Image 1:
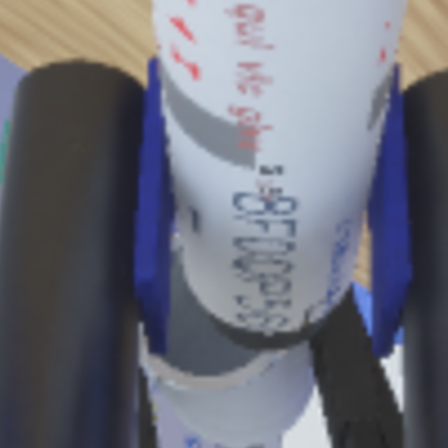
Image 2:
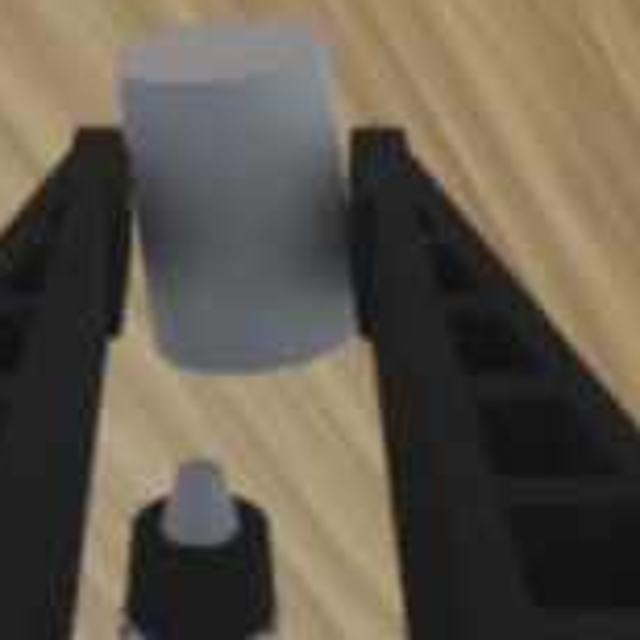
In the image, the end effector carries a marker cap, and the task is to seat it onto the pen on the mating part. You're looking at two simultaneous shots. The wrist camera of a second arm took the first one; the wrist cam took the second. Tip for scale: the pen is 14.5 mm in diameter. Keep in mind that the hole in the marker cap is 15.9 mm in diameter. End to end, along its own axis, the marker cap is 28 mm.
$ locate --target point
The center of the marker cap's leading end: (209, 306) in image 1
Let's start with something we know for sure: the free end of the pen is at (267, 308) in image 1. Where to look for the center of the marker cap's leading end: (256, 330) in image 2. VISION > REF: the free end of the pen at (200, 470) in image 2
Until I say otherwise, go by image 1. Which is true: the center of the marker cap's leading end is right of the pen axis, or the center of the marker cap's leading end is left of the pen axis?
Left
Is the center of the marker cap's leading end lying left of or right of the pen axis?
Left
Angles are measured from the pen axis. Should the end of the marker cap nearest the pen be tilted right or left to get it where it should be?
right
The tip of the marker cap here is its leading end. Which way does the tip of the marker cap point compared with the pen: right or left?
Left
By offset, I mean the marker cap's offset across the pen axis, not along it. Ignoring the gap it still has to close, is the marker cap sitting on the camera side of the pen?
No
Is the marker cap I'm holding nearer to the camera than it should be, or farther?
It's farther than it should be.
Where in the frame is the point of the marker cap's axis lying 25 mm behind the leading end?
(238, 368)
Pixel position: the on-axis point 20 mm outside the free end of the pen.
(265, 368)
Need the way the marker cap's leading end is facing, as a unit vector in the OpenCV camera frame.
[-0.04, -0.37, -0.93]
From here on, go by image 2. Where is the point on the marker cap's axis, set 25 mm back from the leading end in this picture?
(223, 79)
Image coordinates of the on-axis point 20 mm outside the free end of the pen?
(199, 271)
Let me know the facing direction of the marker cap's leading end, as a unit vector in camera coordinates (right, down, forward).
[0.12, 0.97, 0.23]
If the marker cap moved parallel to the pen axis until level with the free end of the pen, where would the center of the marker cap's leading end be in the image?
(255, 441)
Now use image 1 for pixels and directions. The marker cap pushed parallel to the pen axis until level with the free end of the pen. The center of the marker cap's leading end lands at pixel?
(206, 266)
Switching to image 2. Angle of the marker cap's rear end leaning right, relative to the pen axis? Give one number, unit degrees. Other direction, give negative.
-6.9
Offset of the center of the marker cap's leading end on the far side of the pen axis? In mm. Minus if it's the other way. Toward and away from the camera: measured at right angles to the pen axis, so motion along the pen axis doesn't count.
5.5
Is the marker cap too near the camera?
No
